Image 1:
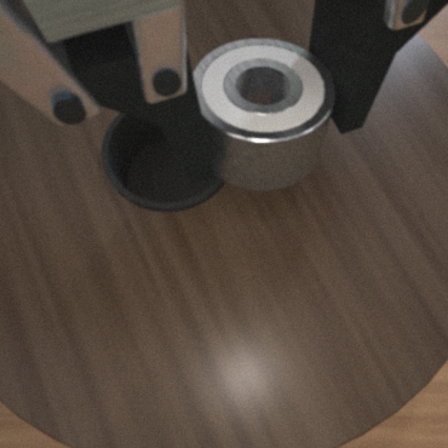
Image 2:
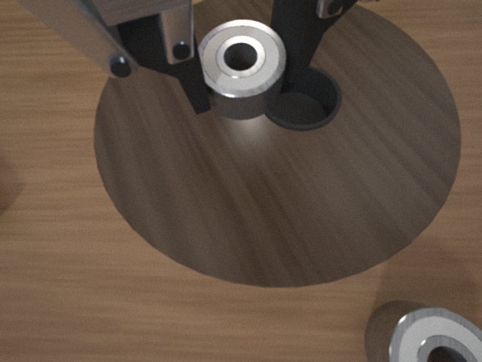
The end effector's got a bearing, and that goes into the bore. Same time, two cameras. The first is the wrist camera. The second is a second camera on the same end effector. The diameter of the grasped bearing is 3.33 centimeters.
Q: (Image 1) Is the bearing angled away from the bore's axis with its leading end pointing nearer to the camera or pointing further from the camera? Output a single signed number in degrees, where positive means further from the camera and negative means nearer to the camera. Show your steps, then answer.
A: If it were straight, the bearing would be seen about 37° from end-on
It's seen about 46° from end-on
Its rear end leans 46 - 37 = 9° further from the camera, so its leading end points nearer to the camera
Final answer: -9

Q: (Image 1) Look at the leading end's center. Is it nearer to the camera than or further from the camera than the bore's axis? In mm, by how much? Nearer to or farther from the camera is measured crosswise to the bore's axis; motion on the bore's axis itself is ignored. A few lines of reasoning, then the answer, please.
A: Image 1: leading end at (260, 140), bore at (168, 148)
Image 2: leading end at (242, 85), bore at (299, 94)
Let g be the gap along the axis, d the offset away from image 1's camera, and s the offset to the right in image 1
s ≈ 25.5 mm
In image 1 it looks -4.0 mm out along the axis: 0.6 g + 0.78 d - 0.15 s = -4.0
In image 2 it looks -1.1 mm out along the axis: 0.7 g - 0.64 d - 0.31 s = -1.1
Solving: g = 5.6 mm, d = -4.5 mm
Final answer: Nearer, 4.5 mm

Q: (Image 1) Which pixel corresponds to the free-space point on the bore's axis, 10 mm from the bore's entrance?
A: (160, 124)

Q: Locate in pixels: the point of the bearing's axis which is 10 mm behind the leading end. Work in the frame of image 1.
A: (262, 108)

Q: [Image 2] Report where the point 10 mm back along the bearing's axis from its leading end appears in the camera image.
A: (241, 68)

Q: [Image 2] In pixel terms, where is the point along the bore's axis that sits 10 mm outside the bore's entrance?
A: (304, 76)

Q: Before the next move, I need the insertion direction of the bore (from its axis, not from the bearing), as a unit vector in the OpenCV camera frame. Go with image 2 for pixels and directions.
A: [0.05, 0.37, 0.93]

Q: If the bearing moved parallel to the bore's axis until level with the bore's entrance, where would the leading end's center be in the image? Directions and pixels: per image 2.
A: (242, 95)

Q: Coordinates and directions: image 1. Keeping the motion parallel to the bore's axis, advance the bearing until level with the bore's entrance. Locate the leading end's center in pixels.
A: (259, 153)

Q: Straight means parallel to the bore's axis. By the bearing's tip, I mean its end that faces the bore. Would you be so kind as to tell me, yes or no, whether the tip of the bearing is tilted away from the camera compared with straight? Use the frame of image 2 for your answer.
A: Yes
